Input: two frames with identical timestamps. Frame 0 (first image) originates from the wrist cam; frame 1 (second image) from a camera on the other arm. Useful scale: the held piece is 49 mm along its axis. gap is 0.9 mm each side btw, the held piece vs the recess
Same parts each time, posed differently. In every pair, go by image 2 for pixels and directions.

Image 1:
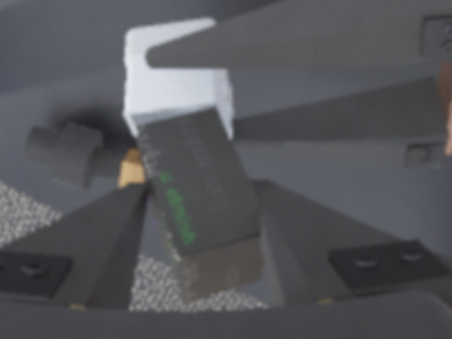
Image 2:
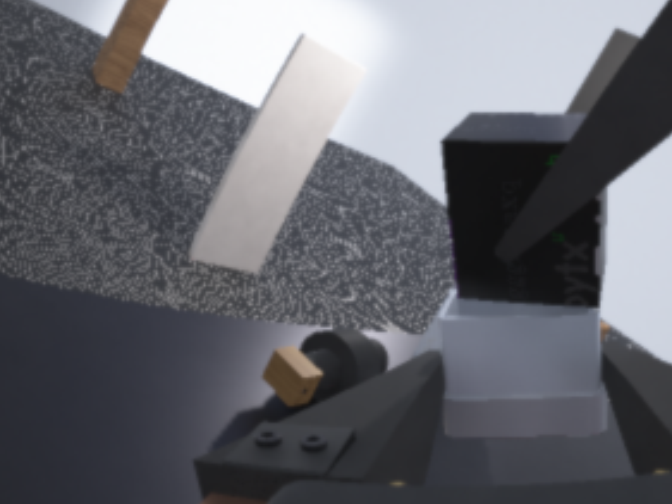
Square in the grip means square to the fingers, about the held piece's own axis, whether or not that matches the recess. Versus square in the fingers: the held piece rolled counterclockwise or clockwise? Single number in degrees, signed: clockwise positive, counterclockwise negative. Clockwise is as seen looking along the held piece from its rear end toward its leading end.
0
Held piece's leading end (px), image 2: (535, 280)
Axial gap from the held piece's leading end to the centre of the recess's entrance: 6 mm

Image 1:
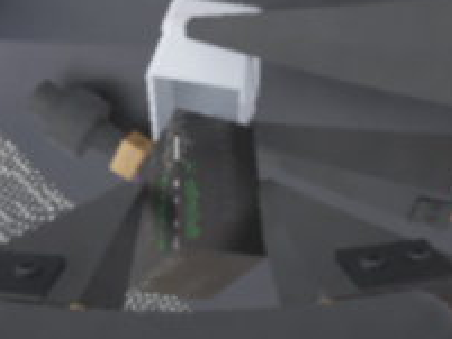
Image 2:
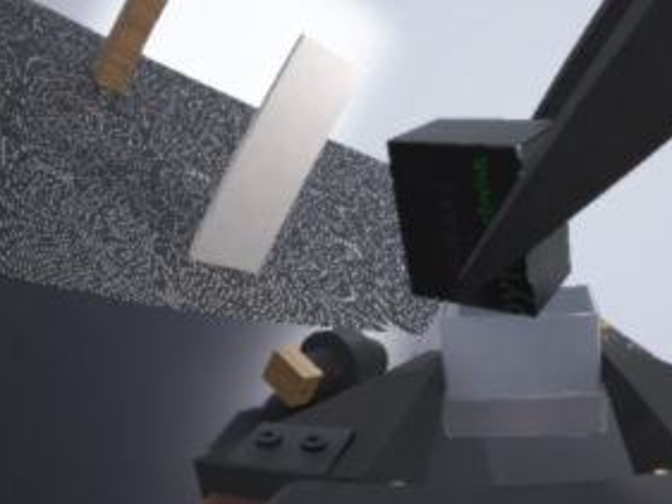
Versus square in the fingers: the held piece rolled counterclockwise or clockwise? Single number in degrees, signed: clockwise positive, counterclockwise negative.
24
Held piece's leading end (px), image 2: (492, 285)
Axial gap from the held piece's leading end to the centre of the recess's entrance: 5 mm

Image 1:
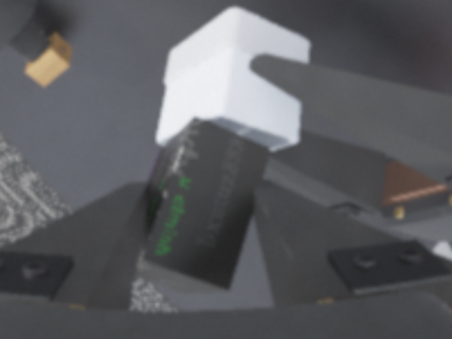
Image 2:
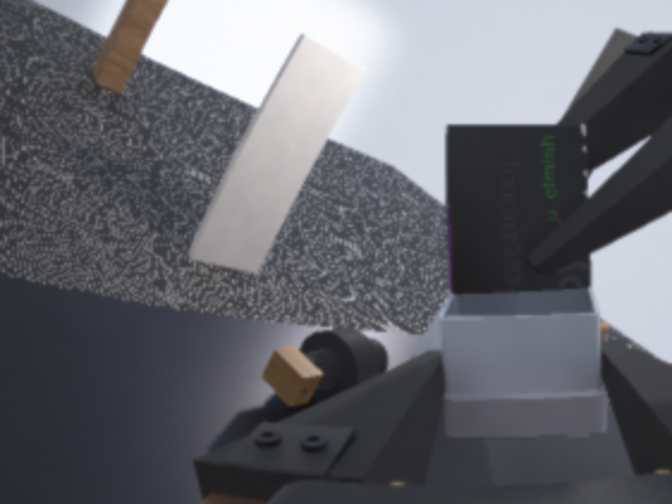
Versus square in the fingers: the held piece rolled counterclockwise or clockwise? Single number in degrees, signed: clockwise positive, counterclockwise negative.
21
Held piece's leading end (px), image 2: (515, 287)
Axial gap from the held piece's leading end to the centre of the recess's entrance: 3 mm
